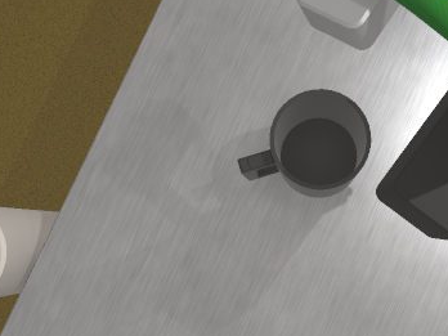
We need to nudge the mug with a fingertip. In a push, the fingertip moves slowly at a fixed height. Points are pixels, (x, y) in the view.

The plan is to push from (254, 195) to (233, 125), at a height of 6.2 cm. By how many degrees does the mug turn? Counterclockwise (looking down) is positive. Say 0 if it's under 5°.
-38
